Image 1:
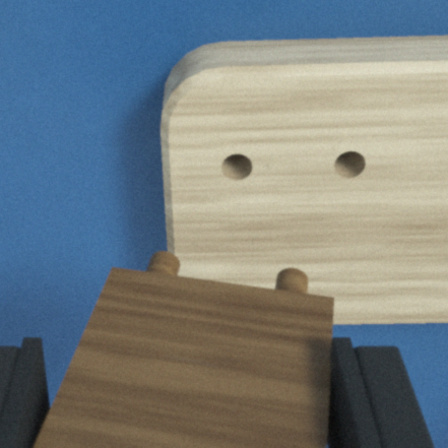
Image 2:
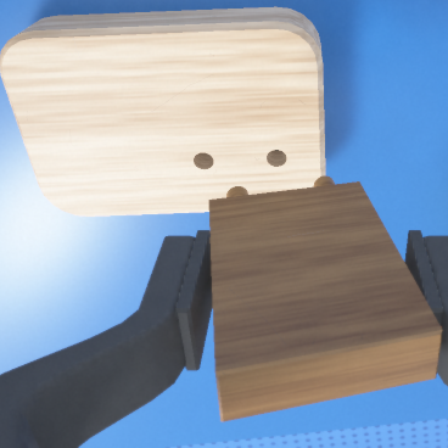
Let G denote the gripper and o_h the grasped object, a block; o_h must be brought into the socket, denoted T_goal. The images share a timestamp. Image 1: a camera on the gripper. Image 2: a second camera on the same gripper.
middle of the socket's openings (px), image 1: (293, 166)
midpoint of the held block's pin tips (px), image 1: (228, 268)
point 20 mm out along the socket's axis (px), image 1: (307, 228)
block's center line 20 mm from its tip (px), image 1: (206, 363)
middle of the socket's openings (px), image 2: (240, 159)
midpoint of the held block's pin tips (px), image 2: (280, 188)
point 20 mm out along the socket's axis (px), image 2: (231, 204)
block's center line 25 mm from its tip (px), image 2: (300, 258)
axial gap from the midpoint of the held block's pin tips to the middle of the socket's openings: 22.3 mm
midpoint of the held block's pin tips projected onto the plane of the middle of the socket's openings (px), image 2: (283, 139)
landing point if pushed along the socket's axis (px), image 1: (224, 195)
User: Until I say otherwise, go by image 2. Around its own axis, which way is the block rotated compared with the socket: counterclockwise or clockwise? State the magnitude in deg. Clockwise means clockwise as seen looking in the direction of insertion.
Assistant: clockwise, 2°
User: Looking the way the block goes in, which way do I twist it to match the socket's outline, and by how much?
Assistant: Counterclockwise, 2°
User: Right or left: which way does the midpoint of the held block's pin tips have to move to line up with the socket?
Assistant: left
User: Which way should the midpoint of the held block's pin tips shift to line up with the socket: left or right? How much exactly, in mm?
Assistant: left, 11.5 mm
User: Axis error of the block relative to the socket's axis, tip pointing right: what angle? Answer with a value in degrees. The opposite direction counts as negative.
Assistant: -10
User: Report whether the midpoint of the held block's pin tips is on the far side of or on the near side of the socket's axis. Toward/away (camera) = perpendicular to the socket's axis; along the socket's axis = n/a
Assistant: near side
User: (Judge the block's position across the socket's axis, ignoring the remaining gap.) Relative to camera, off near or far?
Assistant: Near
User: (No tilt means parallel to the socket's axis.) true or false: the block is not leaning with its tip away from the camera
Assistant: false
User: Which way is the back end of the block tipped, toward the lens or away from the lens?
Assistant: Toward the lens
